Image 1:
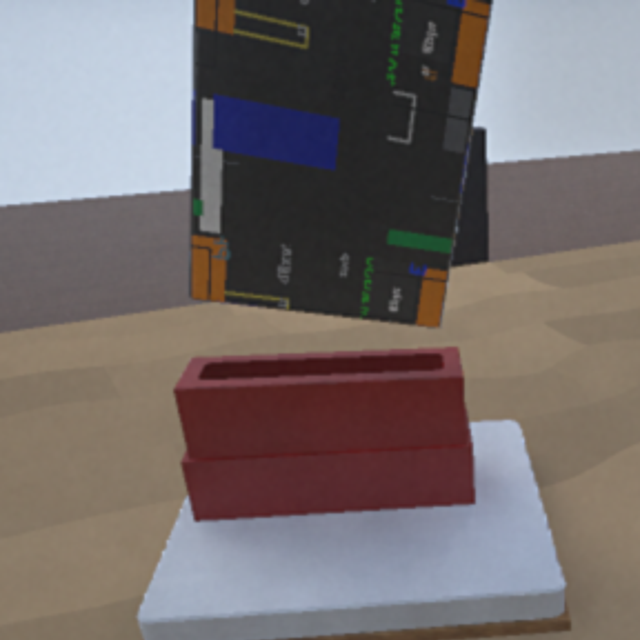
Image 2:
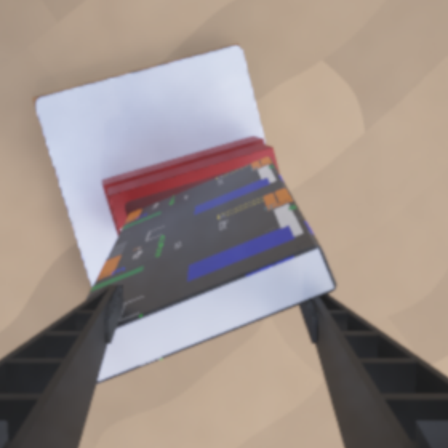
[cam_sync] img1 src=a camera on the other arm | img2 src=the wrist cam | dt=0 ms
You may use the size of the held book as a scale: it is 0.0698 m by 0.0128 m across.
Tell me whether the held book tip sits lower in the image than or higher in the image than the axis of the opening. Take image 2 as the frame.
higher
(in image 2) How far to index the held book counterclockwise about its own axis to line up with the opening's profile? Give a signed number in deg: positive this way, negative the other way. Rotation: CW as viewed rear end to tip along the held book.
-8.3
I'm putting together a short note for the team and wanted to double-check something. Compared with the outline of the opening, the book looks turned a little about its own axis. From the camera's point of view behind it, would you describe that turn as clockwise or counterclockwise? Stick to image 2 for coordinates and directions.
Counterclockwise
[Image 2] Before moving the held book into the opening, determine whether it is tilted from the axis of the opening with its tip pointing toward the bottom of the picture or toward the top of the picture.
up
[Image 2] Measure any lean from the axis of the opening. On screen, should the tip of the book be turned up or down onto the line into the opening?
down
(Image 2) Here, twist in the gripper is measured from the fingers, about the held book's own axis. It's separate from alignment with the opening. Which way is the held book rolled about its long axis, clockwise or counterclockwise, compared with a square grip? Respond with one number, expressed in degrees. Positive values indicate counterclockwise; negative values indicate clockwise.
22.9
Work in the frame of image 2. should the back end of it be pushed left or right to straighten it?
right
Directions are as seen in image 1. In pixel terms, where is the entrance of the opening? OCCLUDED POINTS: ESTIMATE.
(324, 366)
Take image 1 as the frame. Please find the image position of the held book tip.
(319, 308)
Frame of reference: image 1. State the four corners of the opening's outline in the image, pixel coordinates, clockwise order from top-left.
(205, 362), (442, 352), (444, 370), (196, 380)
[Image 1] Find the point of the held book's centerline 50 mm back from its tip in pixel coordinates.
(336, 121)
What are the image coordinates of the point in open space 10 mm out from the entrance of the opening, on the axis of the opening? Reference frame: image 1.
(320, 334)
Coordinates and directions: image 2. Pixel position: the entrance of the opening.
(199, 196)
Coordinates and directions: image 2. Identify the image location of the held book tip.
(203, 198)
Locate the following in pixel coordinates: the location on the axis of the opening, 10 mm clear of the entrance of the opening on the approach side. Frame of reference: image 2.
(203, 199)
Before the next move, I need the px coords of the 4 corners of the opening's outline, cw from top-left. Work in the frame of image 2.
(122, 202), (265, 160), (273, 189), (131, 232)
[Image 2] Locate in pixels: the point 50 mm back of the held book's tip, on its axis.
(201, 229)
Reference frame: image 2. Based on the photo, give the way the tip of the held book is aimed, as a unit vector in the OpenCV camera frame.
[0.00, -0.19, 0.98]
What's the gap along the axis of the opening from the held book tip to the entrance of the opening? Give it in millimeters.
18.6 mm
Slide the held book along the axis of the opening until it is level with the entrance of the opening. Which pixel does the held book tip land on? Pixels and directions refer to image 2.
(196, 191)
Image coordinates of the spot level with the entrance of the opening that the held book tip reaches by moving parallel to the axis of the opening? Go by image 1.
(327, 369)
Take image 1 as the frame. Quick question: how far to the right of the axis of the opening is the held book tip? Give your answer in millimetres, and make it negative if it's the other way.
0.7
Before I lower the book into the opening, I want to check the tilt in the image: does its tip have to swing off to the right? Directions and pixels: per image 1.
Yes
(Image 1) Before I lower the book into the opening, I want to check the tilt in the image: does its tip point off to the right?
No
